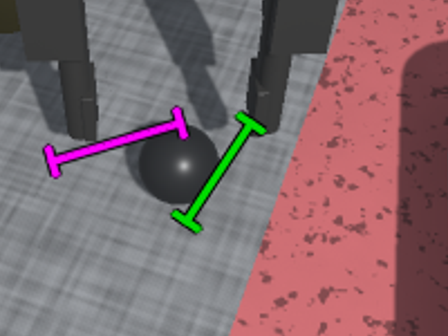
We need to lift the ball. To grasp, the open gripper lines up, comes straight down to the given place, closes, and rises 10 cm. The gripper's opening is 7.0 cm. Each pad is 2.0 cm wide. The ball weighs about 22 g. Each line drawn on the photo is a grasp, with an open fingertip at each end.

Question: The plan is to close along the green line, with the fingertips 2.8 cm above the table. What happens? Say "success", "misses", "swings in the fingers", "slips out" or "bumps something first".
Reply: slips out
